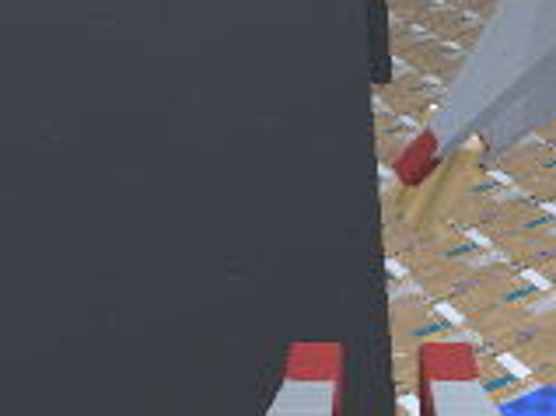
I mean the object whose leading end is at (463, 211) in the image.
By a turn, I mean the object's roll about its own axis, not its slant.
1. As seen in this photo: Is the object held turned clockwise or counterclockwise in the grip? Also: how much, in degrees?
counterclockwise, 16°

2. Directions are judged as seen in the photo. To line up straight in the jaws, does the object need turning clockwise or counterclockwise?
clockwise
